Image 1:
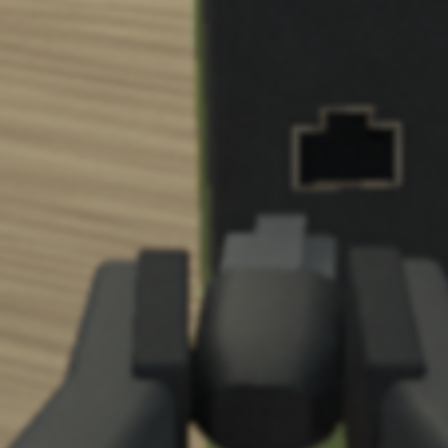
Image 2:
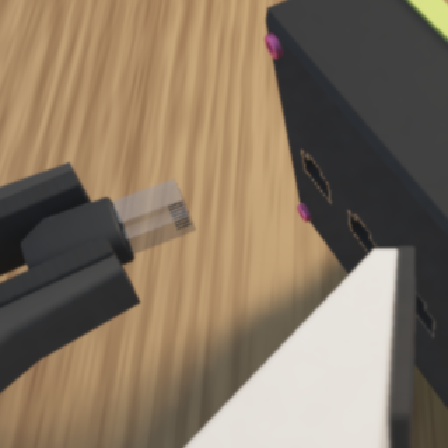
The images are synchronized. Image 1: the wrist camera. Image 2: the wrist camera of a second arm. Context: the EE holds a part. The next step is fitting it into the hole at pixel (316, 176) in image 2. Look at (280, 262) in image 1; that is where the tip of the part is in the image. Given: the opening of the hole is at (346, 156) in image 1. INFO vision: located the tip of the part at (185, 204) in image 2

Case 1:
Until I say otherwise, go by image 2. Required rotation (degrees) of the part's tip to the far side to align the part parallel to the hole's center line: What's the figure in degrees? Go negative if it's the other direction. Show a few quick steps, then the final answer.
If it were straight, the part would be seen about 85° from end-on
It's seen about 90° from end-on
Its tail end leans 90 - 85 = 5° to the far side, so its tip points to the near side
Final answer: 5

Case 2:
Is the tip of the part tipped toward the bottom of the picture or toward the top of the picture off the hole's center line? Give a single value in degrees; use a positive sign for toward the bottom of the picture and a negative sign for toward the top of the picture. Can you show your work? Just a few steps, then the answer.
Tip at (185, 204)
30 mm back along its center line: (56, 253)
If it were straight, that would be at (61, 266)
The difference has a component of 14.3 px toward the top of the picture
At about 4.5 px/mm, that's 14.3 / 4.5 = 3.2 mm
Its tail end leans asin(3.2 / 30) = 6° that way, so its tip points toward the bottom of the picture
Final answer: 6

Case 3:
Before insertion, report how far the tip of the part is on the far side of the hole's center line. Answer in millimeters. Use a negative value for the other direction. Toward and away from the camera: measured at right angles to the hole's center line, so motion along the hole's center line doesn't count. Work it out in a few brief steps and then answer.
Image 2: tip at (185, 204), hole at (316, 176)
Image 1: tip at (280, 262), hole at (346, 156)
Let g be the gap along the axis, d the offset away from image 2's camera, and s the offset downward in image 2
s ≈ -8.2 mm
In image 2 it looks 30.3 mm out along the axis: 0.97 g + 0.24 d + 0.01 s = 30.3
In image 1 it looks -10.1 mm across the axis (right is positive): -0.8 d + 0.6 s = -10.1
Solving: g = 29.7 mm, d = 6.5 mm
Final answer: 6.5
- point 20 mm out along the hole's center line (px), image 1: (366, 220)
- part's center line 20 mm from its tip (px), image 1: (270, 345)
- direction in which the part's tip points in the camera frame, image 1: [0.09, -0.44, 0.89]
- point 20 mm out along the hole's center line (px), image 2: (242, 214)
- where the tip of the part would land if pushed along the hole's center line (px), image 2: (295, 150)
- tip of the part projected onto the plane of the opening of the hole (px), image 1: (260, 162)
